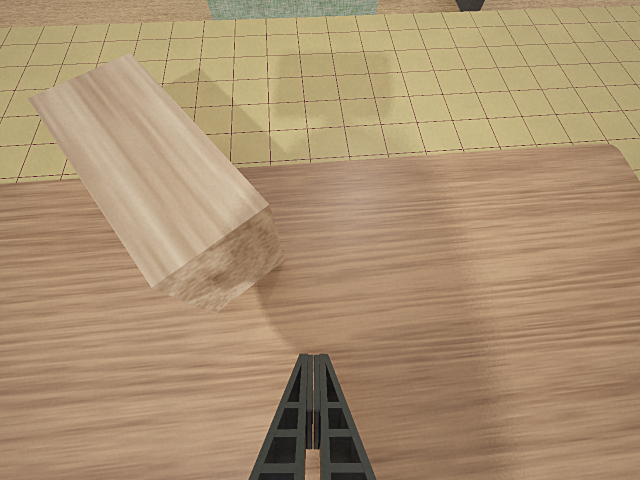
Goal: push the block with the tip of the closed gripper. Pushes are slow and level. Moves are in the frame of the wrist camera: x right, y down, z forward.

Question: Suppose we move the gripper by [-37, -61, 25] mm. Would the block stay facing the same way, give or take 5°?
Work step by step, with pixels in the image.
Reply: The push goes from [313, 371] to [224, 191].
In the image, it goes mostly up.
The center of mass is at [174, 190]. Projected to the push's height, it's at [148, 159].
The push's line passes right of the center of mass.
Pushing up, right of the center of mass, turns it counterclockwise.
Answer: No
